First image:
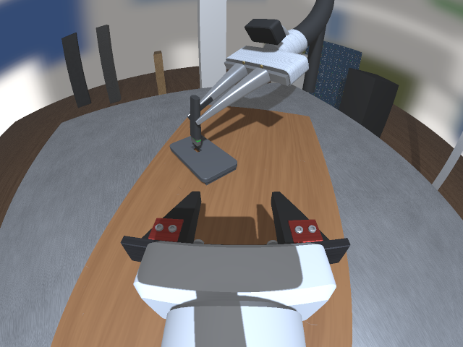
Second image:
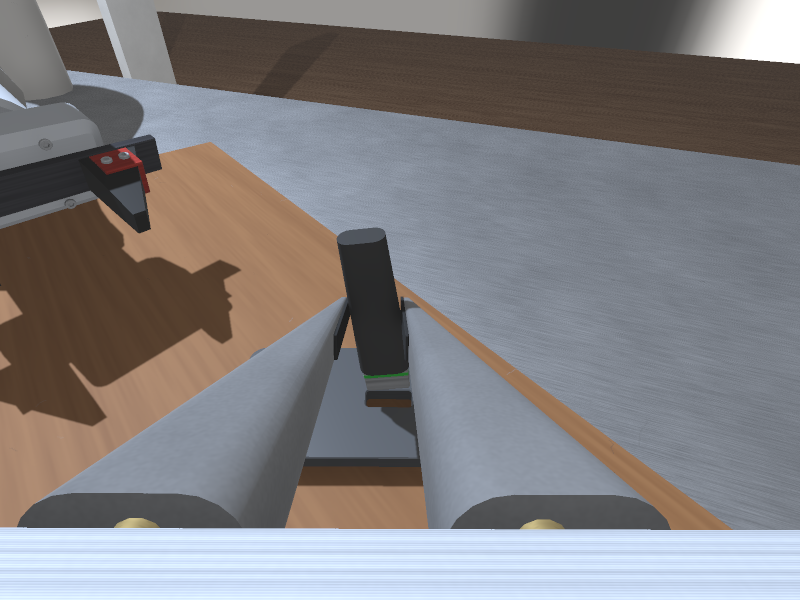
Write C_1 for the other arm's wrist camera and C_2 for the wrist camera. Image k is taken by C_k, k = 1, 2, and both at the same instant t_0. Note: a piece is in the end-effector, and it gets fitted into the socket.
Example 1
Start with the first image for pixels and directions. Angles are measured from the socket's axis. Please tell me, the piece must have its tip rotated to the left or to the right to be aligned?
To the right.
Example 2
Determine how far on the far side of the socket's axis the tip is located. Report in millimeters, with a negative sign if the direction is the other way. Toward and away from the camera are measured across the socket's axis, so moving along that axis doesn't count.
0
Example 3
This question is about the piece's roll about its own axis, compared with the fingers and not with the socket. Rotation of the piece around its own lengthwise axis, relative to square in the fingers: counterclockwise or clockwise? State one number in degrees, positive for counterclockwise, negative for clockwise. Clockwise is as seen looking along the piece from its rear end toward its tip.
0
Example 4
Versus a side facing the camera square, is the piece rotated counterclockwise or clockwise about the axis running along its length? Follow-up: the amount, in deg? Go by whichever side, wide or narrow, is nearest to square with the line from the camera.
Can't tell exactly from this view: somewhere between 5° counterclockwise and 41° counterclockwise. A closer look or another angle would help.
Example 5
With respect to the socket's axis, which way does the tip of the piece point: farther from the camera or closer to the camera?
Farther
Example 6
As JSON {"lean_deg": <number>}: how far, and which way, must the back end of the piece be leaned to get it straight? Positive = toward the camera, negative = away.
{"lean_deg": -7}
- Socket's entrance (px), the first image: (196, 148)
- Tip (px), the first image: (195, 142)
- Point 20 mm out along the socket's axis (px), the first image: (195, 135)
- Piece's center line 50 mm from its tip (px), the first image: (195, 109)
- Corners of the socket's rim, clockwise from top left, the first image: (190, 146), (195, 144), (202, 150), (197, 152)
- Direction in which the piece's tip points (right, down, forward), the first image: [-0.10, 0.67, 0.73]
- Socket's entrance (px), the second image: (389, 398)
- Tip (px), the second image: (388, 383)
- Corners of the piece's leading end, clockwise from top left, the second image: (368, 379), (408, 376), (409, 387), (368, 390)
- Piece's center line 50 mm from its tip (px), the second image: (369, 281)
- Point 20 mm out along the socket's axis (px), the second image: (389, 364)
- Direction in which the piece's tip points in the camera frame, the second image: [0.11, 0.76, 0.64]
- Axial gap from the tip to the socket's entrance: 9 mm
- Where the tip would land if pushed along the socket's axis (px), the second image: (388, 398)
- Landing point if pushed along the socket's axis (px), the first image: (196, 148)
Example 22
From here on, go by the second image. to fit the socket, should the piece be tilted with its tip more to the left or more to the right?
left
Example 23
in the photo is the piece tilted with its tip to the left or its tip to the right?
right
